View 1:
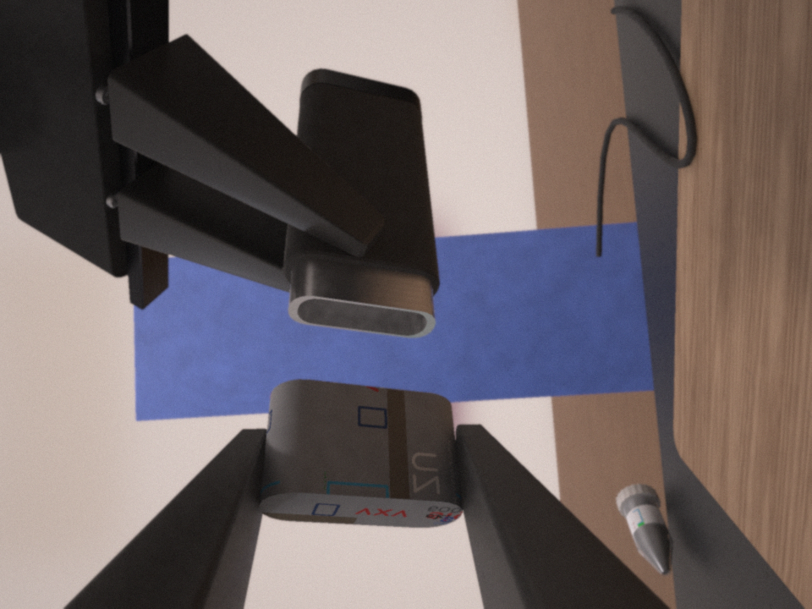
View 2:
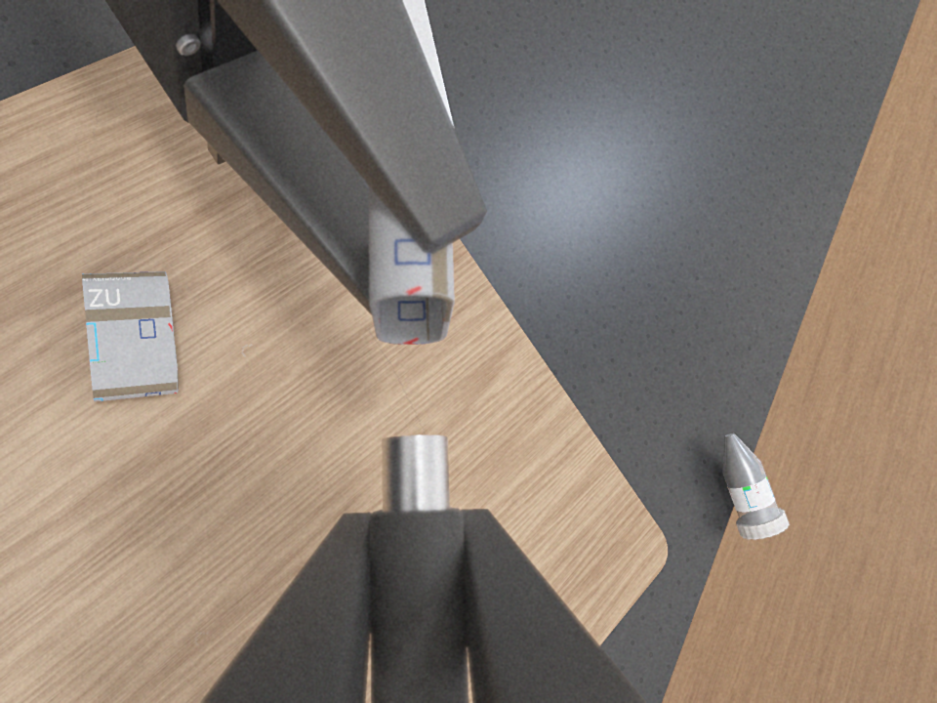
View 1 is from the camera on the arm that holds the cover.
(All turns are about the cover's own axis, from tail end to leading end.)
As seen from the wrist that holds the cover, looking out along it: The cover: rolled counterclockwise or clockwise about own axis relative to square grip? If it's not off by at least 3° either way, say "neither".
clockwise

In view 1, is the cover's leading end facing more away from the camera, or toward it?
away

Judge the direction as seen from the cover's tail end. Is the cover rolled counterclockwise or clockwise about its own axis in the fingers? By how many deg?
clockwise, 13°

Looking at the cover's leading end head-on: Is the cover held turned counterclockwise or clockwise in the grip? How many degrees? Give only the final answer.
counterclockwise, 13°

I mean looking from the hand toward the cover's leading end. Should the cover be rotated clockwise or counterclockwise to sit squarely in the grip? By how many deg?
counterclockwise, 13°
